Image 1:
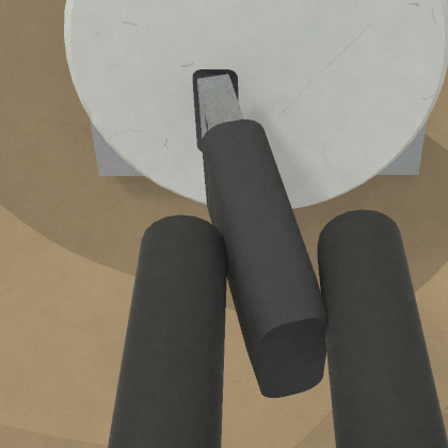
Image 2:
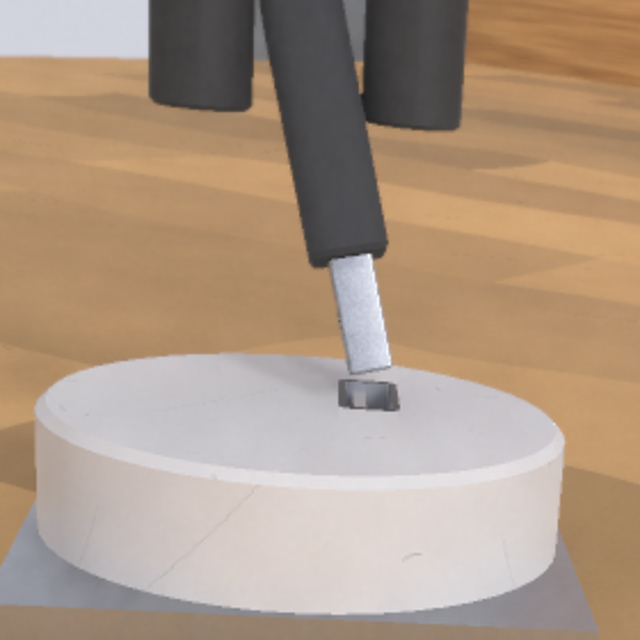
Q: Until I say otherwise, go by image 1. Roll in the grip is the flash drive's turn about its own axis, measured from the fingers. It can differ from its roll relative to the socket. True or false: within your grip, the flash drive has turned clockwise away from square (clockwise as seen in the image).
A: True
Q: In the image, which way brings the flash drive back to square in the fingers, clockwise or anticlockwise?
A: anticlockwise
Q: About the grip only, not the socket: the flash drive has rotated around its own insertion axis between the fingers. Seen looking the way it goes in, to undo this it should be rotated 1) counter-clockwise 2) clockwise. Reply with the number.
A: 1
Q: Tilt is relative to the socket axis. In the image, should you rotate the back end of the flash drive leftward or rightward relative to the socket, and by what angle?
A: Leftward, 15°
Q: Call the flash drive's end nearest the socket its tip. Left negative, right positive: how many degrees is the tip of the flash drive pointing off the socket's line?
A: -15°
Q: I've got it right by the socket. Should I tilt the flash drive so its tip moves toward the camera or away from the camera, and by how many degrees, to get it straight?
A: Tip away from the camera, 12°
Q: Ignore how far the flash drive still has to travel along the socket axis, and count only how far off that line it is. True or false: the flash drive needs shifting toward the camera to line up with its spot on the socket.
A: False
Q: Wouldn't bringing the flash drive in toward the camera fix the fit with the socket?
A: No
